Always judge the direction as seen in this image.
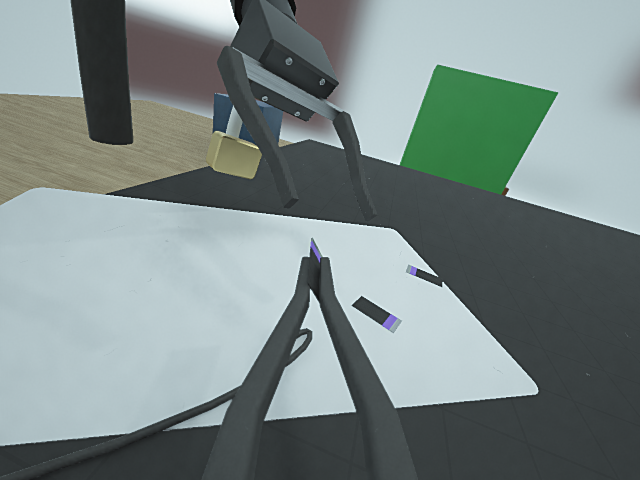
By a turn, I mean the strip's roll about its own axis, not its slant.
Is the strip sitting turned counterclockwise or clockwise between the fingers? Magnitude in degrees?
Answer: counterclockwise, 25.1°
